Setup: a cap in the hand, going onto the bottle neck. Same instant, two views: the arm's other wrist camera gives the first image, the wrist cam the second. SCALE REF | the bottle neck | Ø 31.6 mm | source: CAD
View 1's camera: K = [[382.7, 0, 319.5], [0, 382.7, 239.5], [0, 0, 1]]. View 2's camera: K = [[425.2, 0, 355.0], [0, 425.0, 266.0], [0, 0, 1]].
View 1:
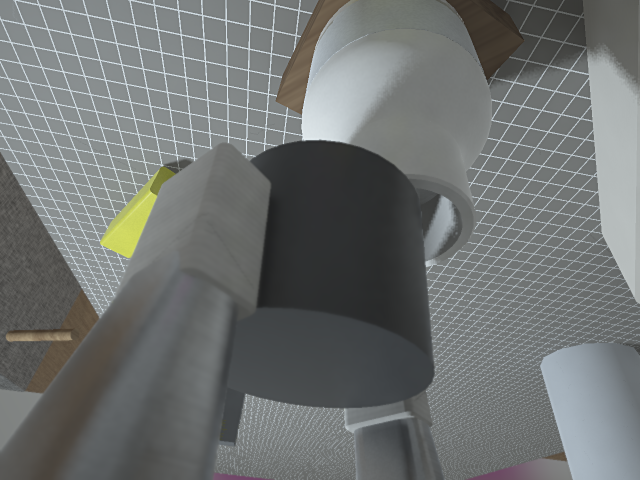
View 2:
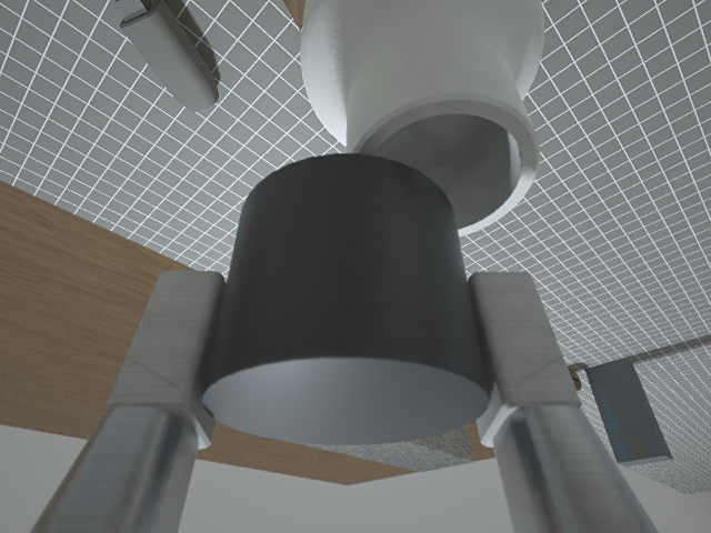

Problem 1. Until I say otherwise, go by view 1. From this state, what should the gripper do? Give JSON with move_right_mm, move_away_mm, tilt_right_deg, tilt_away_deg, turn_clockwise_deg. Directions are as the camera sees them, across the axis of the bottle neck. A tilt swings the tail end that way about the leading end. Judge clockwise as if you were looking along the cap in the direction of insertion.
{"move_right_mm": 15.8, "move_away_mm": 8.6, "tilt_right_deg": 1, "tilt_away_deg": 0, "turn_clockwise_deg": 0}

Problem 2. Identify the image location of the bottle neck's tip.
[400, 231]

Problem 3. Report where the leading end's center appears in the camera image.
[324, 217]

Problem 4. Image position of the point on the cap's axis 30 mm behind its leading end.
[304, 363]

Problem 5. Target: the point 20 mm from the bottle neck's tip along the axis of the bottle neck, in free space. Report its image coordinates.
[405, 312]

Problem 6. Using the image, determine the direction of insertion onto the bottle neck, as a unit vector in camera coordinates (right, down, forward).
[0.08, -0.77, 0.63]

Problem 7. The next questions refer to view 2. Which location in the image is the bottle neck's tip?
[440, 182]

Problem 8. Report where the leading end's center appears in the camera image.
[348, 235]

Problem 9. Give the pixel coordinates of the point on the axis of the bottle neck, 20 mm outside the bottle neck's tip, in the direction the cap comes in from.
[459, 281]

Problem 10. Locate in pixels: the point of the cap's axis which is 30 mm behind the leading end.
[346, 405]

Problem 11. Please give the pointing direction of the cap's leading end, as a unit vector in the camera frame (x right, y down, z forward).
[0.00, -0.82, 0.58]

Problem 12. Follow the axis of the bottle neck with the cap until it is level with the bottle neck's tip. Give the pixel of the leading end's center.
[348, 220]

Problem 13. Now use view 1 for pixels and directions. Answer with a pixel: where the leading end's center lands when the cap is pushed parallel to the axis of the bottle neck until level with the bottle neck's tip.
[325, 203]

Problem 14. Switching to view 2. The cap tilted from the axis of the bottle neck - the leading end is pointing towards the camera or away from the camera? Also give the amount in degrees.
Towards, 1°

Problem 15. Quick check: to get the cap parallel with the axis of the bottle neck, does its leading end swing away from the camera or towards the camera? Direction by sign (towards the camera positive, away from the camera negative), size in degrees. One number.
-1
